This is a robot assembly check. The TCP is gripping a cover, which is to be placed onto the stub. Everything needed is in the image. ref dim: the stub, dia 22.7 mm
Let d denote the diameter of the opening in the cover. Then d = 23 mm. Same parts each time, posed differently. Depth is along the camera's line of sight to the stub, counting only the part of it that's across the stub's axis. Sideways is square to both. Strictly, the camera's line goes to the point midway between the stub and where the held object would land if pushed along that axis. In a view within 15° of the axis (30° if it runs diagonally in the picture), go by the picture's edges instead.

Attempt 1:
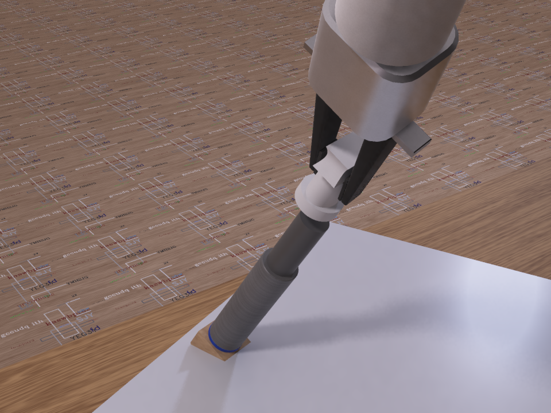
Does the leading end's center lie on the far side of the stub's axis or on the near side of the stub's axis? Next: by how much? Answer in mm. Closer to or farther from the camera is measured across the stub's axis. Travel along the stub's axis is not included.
Far side, 2.1 mm
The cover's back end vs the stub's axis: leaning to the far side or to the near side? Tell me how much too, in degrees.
Near side, 1°
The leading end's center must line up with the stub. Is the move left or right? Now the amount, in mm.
Right, 6.1 mm
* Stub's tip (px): [314, 218]

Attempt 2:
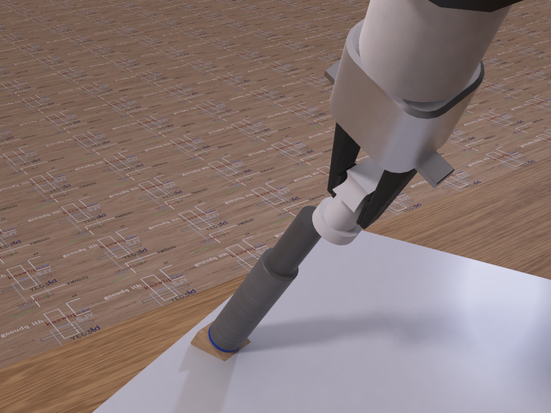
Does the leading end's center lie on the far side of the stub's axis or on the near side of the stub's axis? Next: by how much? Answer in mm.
Near side, 4.5 mm
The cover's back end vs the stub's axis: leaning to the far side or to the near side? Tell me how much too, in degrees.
Near side, 1°
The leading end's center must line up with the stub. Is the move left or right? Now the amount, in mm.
Left, 12.8 mm
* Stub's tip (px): [314, 218]

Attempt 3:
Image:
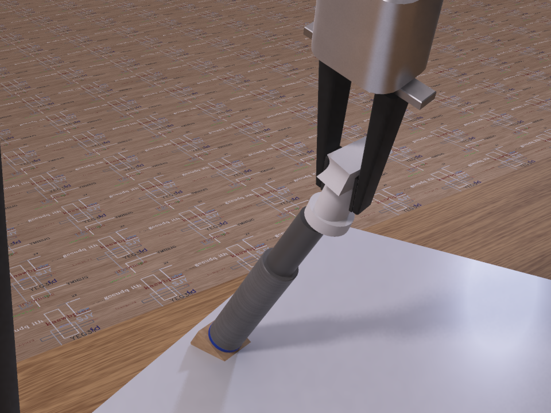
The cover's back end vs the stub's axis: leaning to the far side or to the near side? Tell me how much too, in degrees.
Far side, 2°
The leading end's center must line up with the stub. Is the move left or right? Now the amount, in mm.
Left, 6.5 mm
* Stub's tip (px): [314, 218]

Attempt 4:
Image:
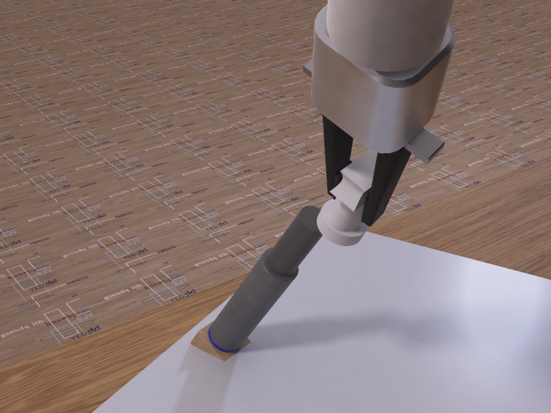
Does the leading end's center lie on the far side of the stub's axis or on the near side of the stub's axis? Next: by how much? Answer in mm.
Near side, 5.0 mm
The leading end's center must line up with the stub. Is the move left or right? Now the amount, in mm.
Left, 16.6 mm
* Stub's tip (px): [314, 218]

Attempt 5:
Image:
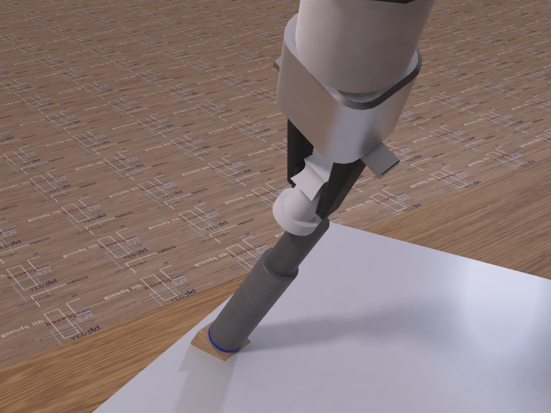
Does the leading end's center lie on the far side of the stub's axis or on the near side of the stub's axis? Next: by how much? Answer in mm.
Near side, 12.3 mm
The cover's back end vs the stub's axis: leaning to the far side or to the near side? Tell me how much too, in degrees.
Far side, 1°
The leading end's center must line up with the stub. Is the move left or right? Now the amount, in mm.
Right, 12.3 mm
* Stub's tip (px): [314, 218]
